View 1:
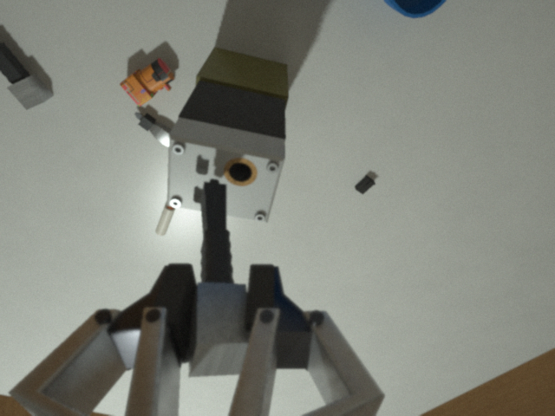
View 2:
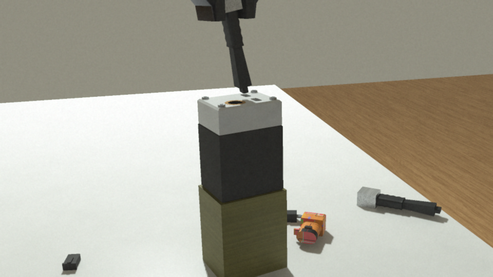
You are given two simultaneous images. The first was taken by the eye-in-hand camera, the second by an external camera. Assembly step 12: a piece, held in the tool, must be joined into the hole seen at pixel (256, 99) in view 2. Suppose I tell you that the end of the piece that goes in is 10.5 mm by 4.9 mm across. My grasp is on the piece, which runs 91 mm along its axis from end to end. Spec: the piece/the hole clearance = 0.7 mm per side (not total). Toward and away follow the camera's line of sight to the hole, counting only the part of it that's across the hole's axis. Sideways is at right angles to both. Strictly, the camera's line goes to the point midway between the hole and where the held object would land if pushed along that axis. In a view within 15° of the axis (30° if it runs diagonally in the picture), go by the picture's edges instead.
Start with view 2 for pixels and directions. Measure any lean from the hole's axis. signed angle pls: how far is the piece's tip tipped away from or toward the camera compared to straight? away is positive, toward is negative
+5°

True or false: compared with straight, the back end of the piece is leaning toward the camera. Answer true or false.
true

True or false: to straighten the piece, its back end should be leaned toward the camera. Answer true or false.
false

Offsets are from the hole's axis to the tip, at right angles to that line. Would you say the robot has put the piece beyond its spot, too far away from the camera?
Yes

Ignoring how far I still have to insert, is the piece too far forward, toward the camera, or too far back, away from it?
It's too far back.

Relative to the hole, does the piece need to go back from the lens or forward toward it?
Forward toward the lens, 3.7 mm.

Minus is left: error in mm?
-10.0 mm

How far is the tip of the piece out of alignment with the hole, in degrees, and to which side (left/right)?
9 degrees, right
